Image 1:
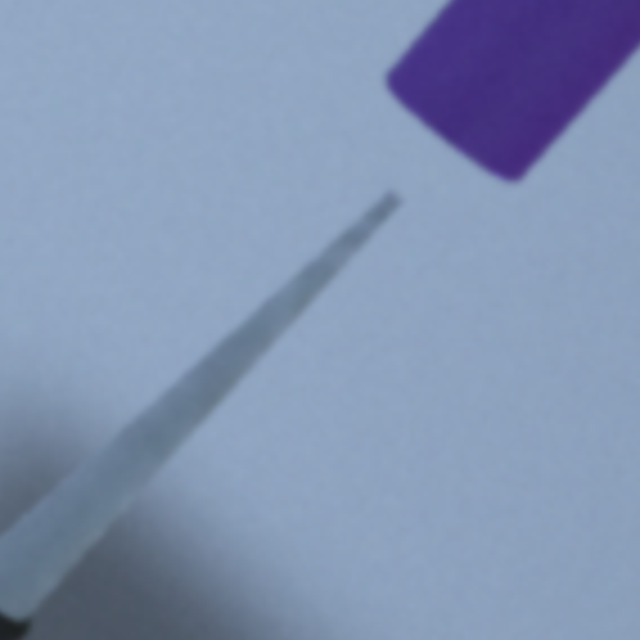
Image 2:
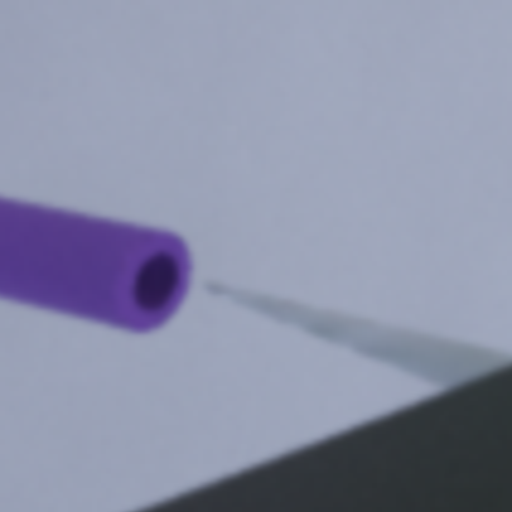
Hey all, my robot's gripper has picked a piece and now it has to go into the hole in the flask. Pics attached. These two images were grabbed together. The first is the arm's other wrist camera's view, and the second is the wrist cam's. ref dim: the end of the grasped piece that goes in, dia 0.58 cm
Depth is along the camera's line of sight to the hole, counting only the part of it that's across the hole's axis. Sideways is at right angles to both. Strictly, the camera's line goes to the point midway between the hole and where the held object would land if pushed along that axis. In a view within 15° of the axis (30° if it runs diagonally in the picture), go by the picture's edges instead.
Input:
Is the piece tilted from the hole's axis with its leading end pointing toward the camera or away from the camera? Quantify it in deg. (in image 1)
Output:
0°
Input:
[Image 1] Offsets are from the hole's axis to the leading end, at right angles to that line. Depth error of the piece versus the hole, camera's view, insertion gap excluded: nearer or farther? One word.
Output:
farther
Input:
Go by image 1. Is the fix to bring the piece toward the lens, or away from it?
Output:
Toward the lens, 1.5 mm.
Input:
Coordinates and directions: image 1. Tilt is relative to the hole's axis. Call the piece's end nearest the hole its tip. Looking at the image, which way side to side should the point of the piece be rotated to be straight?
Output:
Left
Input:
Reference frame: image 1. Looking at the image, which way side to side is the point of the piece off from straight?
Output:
Right
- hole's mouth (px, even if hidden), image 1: (447, 132)
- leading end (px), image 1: (396, 196)
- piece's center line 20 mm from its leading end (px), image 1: (205, 385)
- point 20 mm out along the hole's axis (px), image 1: (263, 342)
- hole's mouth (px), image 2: (156, 282)
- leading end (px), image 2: (205, 285)
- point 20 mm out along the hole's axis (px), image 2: (293, 313)
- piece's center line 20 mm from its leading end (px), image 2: (345, 330)
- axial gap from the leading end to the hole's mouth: 5.9 mm
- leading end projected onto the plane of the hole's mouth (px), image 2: (166, 276)
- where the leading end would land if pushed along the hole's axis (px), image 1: (452, 132)
